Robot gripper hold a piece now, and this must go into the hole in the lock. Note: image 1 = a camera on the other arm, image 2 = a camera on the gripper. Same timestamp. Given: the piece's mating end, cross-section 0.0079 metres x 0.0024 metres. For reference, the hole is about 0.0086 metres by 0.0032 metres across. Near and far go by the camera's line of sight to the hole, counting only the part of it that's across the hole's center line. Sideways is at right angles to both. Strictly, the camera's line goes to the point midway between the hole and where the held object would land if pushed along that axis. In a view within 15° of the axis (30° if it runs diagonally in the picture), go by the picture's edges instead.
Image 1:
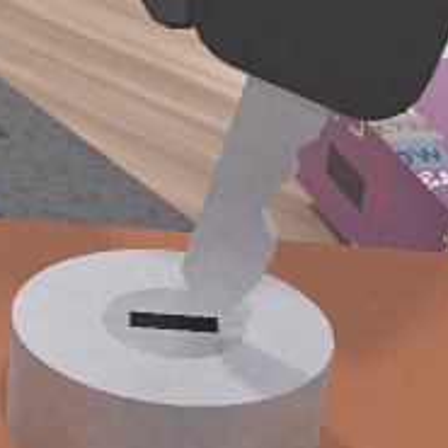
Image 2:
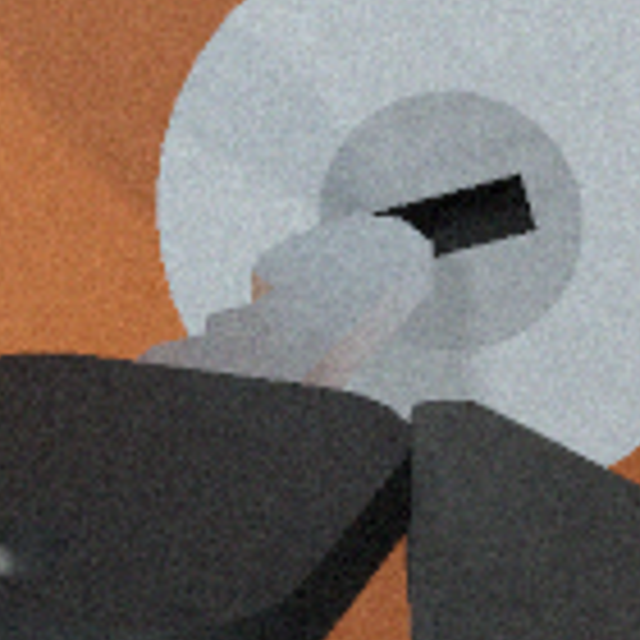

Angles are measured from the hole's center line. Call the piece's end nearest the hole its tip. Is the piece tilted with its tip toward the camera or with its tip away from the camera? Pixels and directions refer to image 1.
It's tilted 2° with its tip toward the camera.
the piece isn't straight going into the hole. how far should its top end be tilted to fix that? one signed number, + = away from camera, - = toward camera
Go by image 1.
-2°
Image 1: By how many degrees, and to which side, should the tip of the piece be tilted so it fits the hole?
12° to the right
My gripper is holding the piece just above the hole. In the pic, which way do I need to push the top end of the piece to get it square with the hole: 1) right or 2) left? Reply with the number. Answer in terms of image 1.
2
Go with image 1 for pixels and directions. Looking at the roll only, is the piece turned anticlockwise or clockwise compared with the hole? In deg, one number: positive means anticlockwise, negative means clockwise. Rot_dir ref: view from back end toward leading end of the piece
-18
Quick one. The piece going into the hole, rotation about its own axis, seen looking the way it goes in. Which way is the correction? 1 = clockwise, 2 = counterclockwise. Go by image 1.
2
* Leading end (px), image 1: (211,310)
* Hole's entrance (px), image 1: (174,322)
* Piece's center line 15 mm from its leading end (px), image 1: (264,165)
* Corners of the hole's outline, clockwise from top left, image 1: (129,311), (217,318), (219,333), (129,327)
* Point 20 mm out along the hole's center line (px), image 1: (195,120)
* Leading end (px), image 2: (378,238)
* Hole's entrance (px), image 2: (449,222)
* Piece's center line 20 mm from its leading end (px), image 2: (228,384)
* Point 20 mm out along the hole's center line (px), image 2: (398,339)
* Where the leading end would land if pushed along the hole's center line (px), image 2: (383,228)
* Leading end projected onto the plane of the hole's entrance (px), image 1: (209,328)
